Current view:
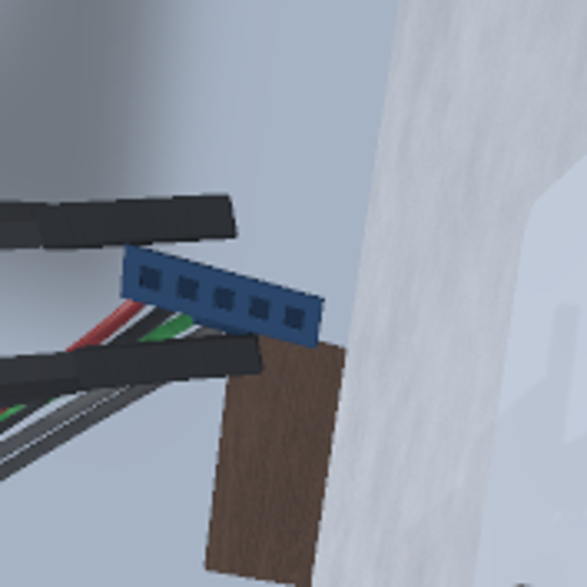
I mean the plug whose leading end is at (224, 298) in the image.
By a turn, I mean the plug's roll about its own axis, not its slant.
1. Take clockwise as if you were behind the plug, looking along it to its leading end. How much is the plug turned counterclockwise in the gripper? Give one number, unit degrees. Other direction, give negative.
+19
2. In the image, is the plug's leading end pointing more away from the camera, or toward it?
toward
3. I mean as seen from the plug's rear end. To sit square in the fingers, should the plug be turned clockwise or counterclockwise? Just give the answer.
clockwise
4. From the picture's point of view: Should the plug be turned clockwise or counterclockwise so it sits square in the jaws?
counterclockwise
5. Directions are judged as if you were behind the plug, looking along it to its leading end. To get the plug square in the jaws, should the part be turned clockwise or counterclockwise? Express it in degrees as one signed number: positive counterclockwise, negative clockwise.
-19
